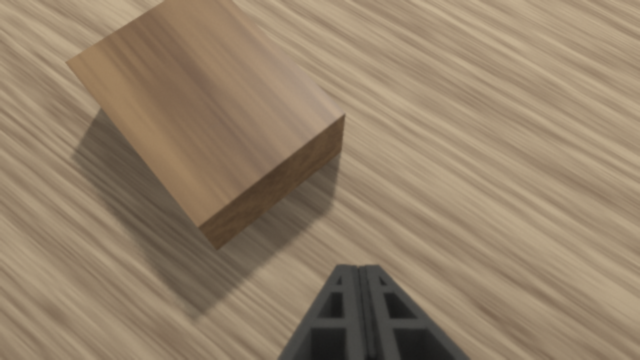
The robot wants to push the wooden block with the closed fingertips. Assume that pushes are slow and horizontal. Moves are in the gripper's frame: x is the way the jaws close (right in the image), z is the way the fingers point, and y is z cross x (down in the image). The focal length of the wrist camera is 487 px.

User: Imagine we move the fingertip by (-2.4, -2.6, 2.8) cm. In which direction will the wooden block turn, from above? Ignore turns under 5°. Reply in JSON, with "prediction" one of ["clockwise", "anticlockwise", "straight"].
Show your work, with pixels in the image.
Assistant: The push goes from (357, 271) to (271, 140).
In the image, it goes mostly up.
The center of mass is at (211, 109).
The push's line passes right of the center of mass.
Pushing up, right of the center of mass, turns it counterclockwise.
Answer: {"prediction": "anticlockwise"}

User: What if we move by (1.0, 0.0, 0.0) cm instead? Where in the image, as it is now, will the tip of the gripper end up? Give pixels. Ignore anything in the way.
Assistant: (395, 272)

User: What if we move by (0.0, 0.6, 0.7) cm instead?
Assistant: (354, 276)

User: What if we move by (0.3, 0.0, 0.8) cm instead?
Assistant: (365, 254)

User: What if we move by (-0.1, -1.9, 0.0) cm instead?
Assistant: (357, 207)
